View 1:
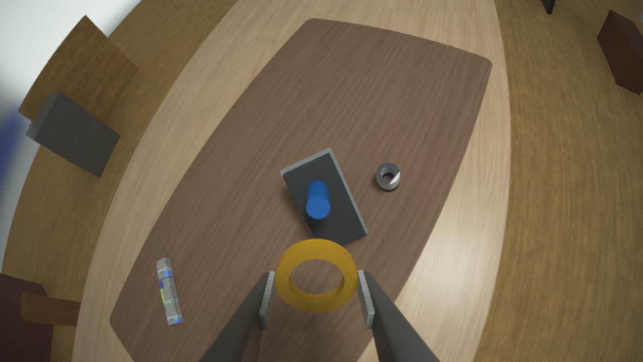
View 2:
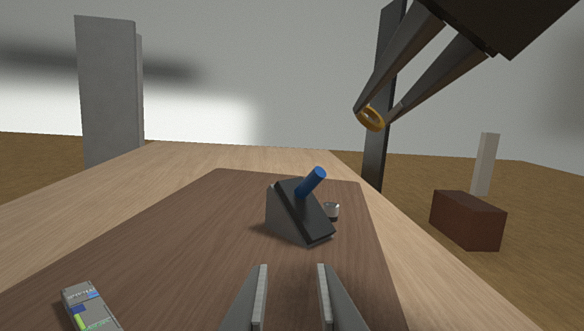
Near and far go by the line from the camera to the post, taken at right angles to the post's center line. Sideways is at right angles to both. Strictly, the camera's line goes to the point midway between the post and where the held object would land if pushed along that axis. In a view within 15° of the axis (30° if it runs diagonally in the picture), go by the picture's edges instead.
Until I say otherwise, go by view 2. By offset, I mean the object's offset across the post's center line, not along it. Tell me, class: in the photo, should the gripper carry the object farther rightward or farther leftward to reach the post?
It should carry it farther rightward.
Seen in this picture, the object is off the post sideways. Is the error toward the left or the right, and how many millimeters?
Toward the left, 1.5 mm
